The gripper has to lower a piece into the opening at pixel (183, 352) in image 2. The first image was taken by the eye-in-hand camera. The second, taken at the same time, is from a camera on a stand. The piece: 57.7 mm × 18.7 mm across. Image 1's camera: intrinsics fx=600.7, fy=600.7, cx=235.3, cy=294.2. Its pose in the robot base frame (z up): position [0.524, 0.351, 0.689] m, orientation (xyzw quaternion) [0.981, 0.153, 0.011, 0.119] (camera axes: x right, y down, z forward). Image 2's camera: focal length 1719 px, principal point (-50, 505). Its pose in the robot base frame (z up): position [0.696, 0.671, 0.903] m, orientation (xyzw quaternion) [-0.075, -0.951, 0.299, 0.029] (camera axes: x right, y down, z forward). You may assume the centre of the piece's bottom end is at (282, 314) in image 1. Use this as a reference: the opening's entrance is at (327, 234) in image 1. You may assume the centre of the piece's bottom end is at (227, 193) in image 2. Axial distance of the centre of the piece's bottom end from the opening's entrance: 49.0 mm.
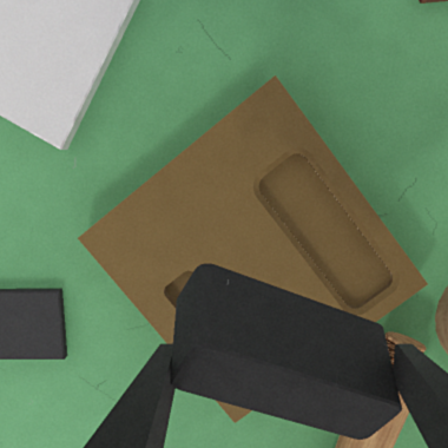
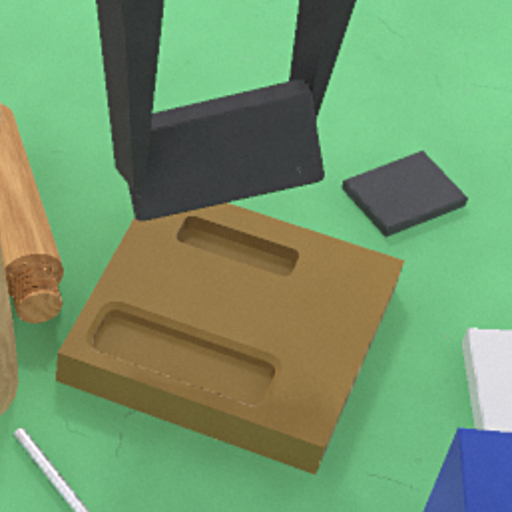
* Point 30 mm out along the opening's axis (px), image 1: (341, 248)
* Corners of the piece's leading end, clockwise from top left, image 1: (202, 260), (385, 326), (350, 360), (175, 303)
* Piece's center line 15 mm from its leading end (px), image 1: (286, 357)
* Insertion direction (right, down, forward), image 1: [0.01, -0.24, 0.97]
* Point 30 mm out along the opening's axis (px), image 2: (195, 289)
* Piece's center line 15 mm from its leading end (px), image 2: (219, 146)
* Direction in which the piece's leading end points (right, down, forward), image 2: [0.25, 0.87, 0.43]
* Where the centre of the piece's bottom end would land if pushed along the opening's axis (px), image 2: (206, 301)
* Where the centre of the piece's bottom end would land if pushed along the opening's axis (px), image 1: (274, 277)
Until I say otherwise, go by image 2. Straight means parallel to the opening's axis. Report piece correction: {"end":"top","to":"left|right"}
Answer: {"end":"top","to":"right"}
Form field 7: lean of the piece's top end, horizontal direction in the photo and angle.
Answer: Left, 21°
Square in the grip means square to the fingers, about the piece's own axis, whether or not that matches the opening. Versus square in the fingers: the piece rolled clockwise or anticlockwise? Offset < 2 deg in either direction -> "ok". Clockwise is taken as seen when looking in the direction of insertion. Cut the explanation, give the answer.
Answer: Clockwise
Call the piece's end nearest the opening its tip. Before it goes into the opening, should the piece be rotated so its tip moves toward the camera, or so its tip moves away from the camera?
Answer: It should be rotated so its tip moves away from the camera.
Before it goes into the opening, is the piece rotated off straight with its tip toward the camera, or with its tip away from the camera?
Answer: It's rotated with its tip toward the camera.
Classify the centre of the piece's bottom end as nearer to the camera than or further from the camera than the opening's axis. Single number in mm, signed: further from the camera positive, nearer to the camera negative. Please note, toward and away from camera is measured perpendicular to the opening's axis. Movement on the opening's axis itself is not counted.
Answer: 23.6
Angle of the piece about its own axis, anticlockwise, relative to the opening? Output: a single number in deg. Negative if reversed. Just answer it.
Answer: 25
